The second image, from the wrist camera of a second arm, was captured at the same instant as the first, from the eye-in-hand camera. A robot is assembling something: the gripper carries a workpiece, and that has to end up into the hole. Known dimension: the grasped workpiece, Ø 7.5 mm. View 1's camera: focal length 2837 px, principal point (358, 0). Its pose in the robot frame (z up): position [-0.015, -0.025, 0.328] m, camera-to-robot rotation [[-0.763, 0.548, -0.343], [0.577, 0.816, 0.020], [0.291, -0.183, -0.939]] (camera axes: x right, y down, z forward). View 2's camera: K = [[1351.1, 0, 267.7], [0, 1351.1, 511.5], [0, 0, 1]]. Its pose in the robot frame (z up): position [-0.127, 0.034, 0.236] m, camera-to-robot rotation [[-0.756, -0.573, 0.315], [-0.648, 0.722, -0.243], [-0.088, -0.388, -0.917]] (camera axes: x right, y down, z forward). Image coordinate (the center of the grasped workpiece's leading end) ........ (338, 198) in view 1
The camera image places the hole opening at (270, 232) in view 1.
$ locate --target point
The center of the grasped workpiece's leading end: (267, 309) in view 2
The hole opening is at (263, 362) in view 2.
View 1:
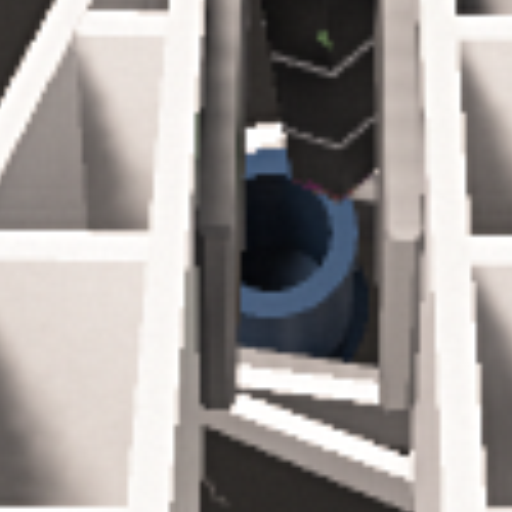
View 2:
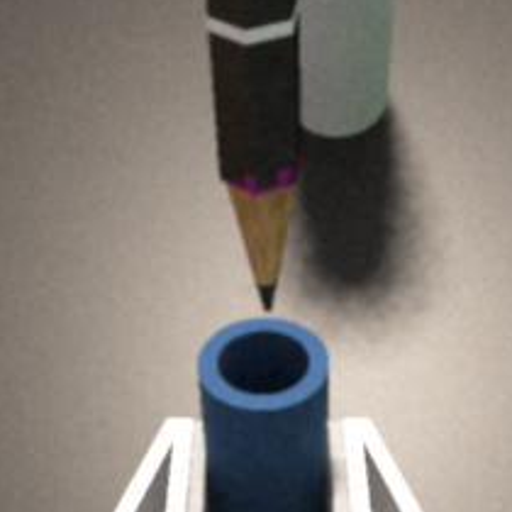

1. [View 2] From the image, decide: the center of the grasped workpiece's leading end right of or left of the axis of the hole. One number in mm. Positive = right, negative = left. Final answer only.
+1
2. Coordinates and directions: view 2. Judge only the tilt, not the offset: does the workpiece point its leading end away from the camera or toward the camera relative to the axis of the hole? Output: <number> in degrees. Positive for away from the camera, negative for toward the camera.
-2
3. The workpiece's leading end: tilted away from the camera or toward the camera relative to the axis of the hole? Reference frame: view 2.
Toward
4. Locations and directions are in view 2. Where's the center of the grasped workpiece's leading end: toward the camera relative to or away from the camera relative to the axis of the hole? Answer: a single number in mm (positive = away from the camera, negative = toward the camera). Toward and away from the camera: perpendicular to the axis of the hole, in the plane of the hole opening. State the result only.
-5
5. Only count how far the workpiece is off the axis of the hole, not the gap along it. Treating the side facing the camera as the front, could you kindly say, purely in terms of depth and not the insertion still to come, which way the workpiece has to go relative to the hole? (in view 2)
Toward the back
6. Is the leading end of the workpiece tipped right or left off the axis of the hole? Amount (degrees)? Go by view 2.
Right, 1°
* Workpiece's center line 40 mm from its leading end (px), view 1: (323, 42)
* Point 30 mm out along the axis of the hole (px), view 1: (266, 128)
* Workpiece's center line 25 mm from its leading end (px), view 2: (255, 61)
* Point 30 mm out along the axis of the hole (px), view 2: (254, 103)
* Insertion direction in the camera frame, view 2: [0.02, 0.64, 0.77]
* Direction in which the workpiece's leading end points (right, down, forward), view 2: [0.04, 0.67, 0.75]
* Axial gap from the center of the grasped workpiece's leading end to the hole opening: 11 mm
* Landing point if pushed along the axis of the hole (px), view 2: (270, 397)
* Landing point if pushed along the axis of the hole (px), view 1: (336, 234)
